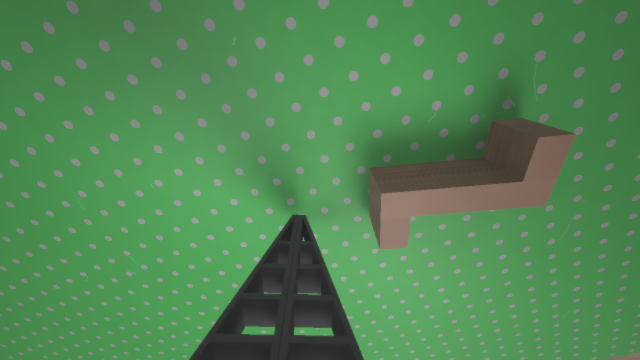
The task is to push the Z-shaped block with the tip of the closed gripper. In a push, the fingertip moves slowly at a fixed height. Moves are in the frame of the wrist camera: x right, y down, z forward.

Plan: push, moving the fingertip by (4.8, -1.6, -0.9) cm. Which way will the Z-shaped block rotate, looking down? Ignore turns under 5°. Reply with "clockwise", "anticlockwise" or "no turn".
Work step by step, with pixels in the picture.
The push goes from (299, 224) to (387, 197).
In the picture, it goes mostly right.
The center of mass is at (449, 184). Projected to the push's height, it's at (445, 181).
The push's line passes through the center of mass.
Pushing right, through the center of mass, slides it with almost no turn.
Answer: no turn

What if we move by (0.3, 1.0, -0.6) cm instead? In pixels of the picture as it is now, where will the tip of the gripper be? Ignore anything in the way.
(303, 244)
